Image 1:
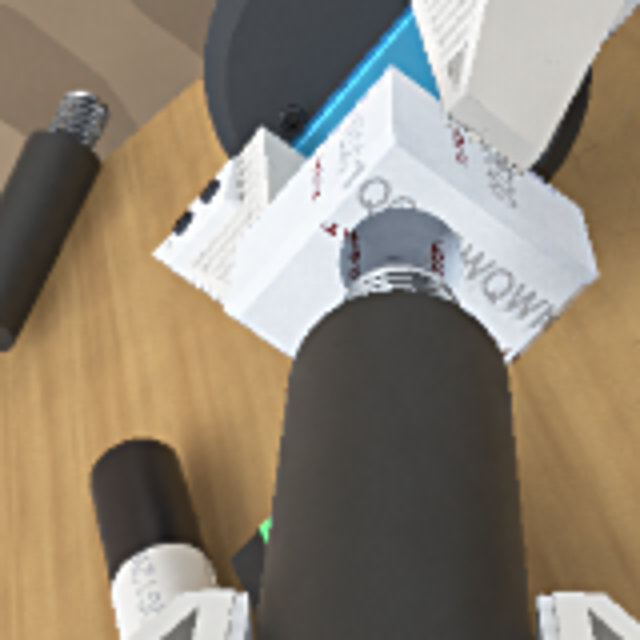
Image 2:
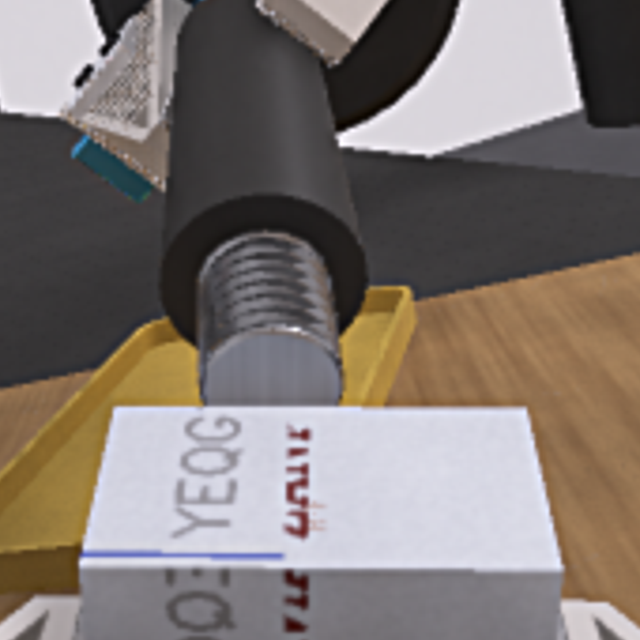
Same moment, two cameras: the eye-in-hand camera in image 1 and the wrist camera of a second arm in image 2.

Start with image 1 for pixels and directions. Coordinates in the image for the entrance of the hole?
[401, 263]
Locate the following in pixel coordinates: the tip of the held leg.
[400, 320]
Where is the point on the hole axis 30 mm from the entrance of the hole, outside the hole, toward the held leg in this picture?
[403, 386]
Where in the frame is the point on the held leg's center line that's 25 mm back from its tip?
[398, 416]
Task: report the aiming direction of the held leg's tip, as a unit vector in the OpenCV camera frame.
[0.02, -0.23, 0.97]
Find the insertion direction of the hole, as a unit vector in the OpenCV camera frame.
[0.01, -0.34, 0.94]
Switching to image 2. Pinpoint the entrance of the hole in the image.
[282, 519]
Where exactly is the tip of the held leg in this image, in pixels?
[272, 390]
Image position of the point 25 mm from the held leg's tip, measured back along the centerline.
[261, 257]
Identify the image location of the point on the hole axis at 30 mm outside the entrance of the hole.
[289, 344]
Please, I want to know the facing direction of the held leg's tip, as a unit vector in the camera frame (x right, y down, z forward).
[0.06, 0.44, -0.90]
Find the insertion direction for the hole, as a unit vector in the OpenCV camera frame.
[-0.02, 0.36, -0.93]
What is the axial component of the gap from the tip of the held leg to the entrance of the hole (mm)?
19
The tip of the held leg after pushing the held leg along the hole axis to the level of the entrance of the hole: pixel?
[266, 505]
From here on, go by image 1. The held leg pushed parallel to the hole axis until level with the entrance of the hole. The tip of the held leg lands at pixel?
[399, 249]
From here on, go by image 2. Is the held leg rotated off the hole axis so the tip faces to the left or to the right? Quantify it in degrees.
4.9 deg right
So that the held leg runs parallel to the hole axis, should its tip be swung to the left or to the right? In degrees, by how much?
4.9 deg left
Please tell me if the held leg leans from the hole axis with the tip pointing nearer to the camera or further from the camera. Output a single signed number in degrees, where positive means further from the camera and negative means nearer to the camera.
4.6
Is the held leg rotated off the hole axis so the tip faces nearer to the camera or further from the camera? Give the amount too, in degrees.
4.6 deg further
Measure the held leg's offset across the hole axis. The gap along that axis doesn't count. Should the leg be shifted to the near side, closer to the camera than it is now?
No
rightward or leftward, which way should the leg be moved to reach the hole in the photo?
rightward
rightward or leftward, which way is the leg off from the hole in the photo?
leftward
